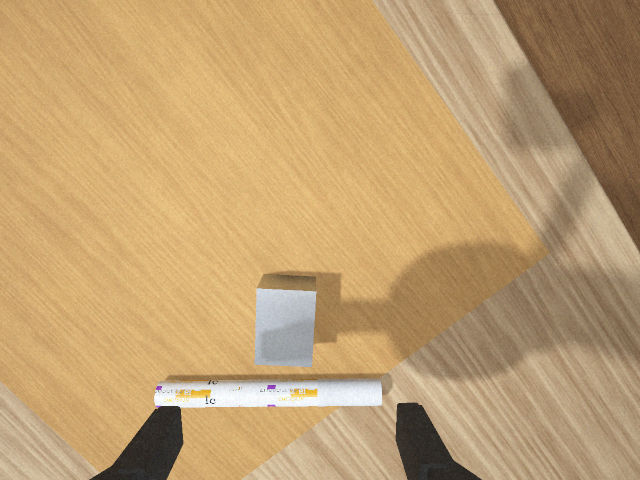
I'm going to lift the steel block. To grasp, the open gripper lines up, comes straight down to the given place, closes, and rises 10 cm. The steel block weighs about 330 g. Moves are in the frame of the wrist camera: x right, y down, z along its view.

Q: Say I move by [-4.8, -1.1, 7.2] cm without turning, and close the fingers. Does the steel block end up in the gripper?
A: No.
